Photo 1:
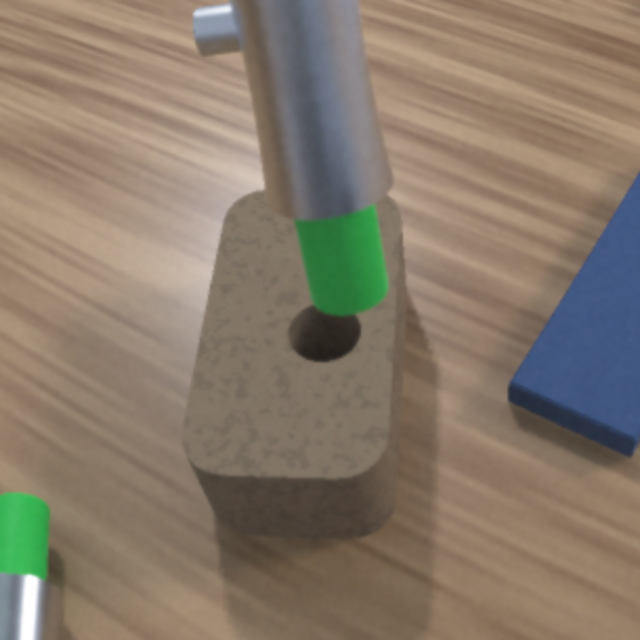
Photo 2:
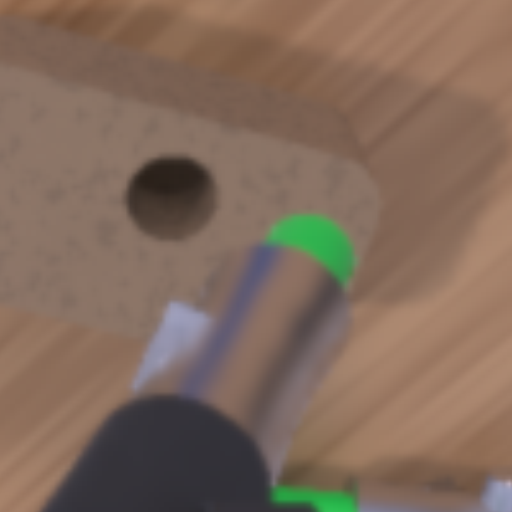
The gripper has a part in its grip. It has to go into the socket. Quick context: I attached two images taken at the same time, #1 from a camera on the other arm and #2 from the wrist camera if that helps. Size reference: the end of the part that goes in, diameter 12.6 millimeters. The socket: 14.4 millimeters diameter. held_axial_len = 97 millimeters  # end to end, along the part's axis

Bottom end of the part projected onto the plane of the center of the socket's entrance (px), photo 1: (366, 399)
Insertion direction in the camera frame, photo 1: [0.05, 0.63, 0.77]
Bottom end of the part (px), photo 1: (350, 293)
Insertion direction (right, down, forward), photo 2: [0.00, -0.44, 0.90]
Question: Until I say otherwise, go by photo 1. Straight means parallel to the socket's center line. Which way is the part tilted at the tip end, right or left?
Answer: Right
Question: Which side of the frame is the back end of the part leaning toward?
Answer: Left
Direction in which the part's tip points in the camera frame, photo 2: [0.34, -0.42, 0.84]
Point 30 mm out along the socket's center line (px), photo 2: (181, 280)
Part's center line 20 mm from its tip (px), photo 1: (328, 182)
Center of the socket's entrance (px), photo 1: (324, 331)
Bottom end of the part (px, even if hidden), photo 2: (310, 255)
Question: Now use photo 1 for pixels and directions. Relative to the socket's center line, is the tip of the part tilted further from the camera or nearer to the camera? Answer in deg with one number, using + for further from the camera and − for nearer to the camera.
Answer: -19.7
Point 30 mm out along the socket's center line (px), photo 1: (304, 229)
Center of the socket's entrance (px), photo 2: (172, 198)
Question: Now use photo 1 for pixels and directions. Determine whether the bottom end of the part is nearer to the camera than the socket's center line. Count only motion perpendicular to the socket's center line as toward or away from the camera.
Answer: Yes
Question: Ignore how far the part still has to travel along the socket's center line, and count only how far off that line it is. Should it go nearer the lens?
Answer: No
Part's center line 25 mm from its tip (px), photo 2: (264, 334)
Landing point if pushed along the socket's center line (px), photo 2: (285, 170)
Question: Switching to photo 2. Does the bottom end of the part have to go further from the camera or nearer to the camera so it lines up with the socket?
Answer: Further
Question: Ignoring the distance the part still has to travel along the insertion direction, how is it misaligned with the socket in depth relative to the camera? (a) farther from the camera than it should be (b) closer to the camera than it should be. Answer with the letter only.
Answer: b
